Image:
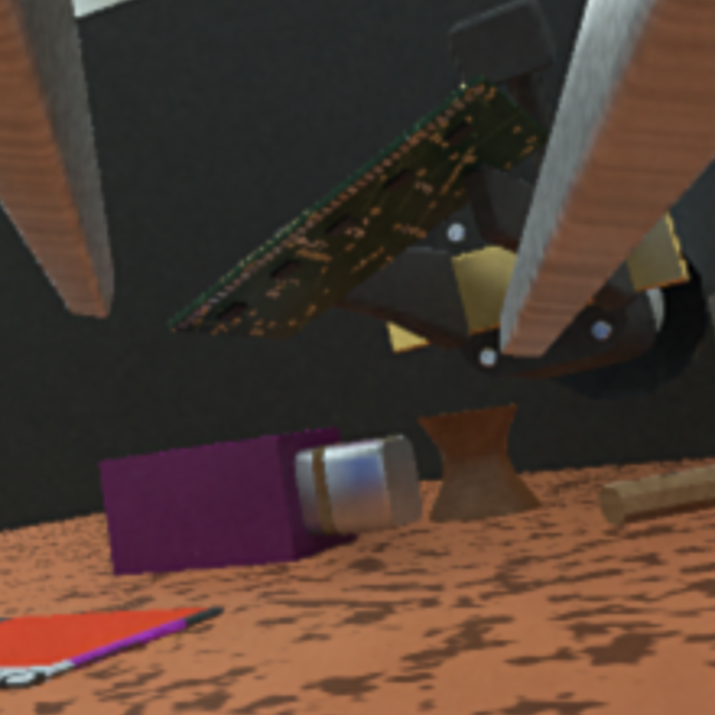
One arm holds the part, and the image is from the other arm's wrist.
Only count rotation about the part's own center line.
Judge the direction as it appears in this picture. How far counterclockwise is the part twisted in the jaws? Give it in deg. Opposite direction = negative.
21.1
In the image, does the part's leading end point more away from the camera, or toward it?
Toward
